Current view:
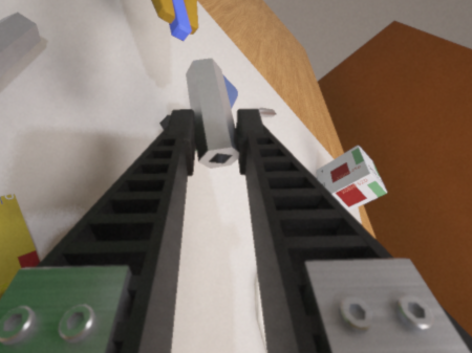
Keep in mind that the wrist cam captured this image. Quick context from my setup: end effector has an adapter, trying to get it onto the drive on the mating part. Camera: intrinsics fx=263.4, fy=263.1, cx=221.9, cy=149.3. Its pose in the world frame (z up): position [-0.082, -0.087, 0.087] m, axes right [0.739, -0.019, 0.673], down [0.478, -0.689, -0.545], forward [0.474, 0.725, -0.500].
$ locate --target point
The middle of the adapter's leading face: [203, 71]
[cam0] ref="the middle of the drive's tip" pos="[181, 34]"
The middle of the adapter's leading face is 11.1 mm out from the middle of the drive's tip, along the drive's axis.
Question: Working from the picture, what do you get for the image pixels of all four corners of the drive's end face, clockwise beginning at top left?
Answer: [180, 27], [190, 32], [183, 42], [173, 36]

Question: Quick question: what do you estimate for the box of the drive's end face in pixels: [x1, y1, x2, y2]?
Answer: [173, 27, 190, 42]

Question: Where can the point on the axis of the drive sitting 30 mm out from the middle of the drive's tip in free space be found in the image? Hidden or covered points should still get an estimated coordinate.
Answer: [195, 90]

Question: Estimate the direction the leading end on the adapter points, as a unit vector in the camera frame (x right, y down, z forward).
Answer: [-0.17, -0.86, 0.49]

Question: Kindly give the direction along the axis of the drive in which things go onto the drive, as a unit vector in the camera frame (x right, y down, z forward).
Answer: [-0.23, -0.87, 0.44]

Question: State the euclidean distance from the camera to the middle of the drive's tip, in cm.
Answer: 12.0 cm

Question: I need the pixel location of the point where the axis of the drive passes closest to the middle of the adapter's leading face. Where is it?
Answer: [186, 53]

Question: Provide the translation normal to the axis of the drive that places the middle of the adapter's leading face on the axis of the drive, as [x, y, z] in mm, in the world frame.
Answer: [-11.1, -5.0, 3.2]

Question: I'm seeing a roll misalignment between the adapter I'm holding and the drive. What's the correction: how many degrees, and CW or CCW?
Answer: 10.7° CW

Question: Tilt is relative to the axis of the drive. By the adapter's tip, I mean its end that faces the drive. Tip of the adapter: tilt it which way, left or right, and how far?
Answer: 3.4° to the left

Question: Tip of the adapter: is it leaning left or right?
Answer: Right.

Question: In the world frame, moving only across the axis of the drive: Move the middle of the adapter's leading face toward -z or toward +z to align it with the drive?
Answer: +z

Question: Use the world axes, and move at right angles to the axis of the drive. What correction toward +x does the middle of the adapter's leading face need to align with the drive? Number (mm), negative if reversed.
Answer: -11.1

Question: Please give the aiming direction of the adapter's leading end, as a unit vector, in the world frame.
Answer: [-0.31, 0.95, 0.11]

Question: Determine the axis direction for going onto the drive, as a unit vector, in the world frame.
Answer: [-0.38, 0.92, 0.10]

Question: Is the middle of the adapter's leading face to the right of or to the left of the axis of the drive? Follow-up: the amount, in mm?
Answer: 5.0 mm right

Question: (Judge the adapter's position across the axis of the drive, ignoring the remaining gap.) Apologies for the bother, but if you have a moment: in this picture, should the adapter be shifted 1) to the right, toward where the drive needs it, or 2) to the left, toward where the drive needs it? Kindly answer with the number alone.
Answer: 2

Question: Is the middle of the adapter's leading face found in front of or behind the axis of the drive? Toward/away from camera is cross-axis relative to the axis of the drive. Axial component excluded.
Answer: Behind

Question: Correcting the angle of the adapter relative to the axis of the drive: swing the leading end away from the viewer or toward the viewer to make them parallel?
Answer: Toward

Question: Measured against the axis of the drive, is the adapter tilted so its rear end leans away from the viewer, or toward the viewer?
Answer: Toward
